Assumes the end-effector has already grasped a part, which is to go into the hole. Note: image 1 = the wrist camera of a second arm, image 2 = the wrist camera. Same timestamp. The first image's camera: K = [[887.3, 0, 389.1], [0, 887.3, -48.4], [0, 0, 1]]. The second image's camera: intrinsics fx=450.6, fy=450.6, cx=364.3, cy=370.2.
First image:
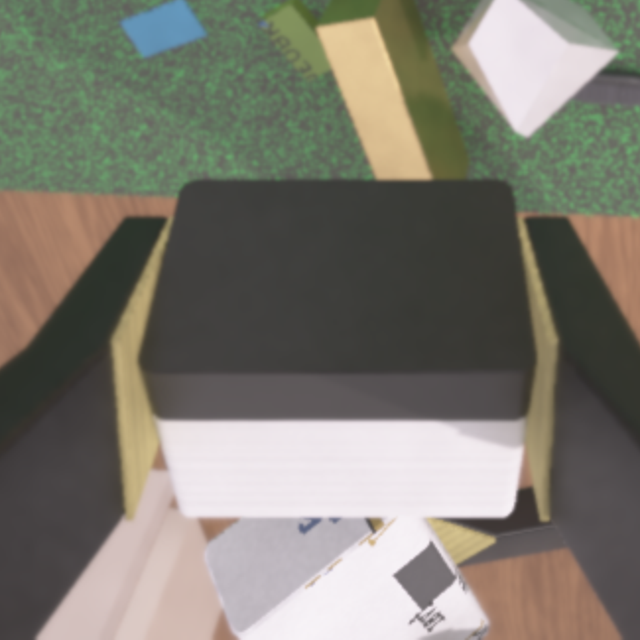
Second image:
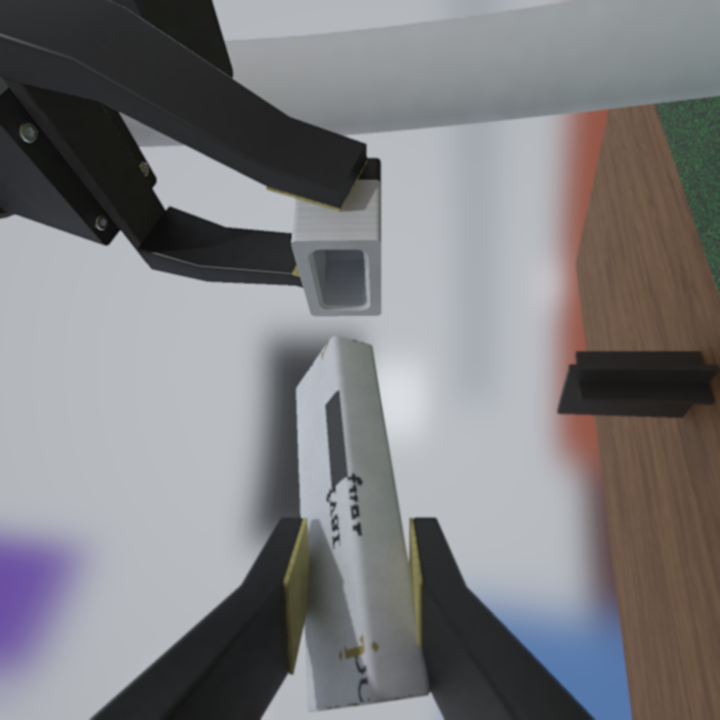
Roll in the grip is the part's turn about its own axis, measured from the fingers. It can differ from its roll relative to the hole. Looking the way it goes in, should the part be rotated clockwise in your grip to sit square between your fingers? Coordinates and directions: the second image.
No
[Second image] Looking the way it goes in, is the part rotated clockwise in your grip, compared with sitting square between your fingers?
Yes
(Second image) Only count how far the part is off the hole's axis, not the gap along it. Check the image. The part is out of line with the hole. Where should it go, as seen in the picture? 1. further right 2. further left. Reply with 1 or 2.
1
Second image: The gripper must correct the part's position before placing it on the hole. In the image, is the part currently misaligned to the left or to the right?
To the left
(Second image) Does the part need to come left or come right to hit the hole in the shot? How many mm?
Right, 1 mm
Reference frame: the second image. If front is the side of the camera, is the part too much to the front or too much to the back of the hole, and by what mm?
Too much to the back, 6 mm.
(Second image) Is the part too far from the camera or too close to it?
Too far from the camera, by 6 mm.
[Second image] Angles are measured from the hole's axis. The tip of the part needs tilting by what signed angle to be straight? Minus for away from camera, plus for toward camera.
+14°
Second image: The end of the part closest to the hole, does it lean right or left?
It leans left.
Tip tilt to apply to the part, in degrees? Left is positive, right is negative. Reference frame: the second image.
-6°
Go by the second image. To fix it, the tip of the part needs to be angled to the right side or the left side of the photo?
It needs to be angled to the right side.
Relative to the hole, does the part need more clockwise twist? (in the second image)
No.
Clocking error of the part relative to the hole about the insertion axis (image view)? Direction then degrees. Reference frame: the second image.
CW 31 deg
